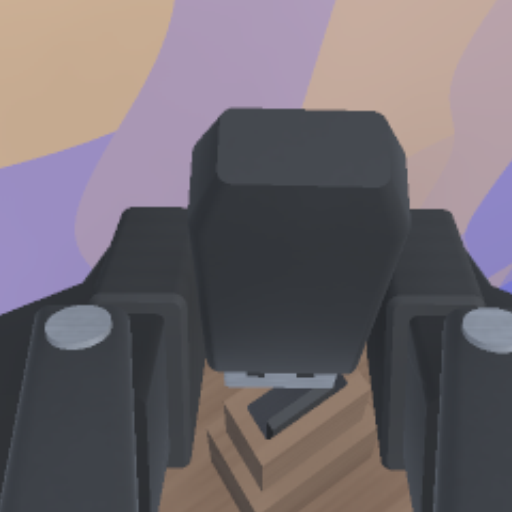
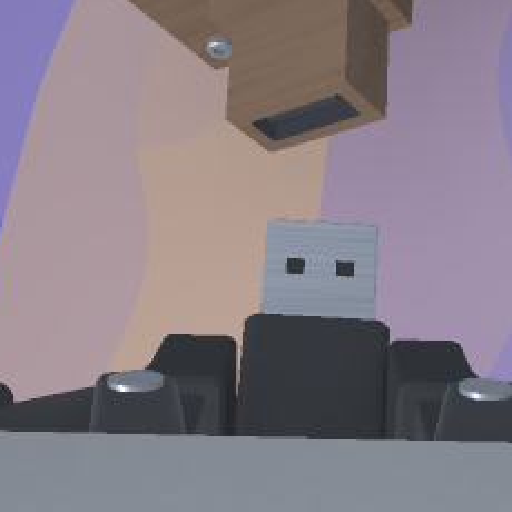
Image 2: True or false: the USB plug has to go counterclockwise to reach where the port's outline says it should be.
True.

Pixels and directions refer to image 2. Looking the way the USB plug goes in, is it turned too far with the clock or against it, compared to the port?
With it

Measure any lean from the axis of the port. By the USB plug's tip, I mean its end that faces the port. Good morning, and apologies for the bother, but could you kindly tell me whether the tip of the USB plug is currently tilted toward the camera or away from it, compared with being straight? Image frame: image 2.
Away

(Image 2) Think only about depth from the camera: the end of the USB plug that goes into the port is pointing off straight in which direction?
Away from the camera

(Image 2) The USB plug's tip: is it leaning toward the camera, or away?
away

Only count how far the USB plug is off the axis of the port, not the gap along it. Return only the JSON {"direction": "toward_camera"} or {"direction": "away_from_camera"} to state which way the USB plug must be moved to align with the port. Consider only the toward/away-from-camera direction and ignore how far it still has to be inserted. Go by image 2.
{"direction": "away_from_camera"}

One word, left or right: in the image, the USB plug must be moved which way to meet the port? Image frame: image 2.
left
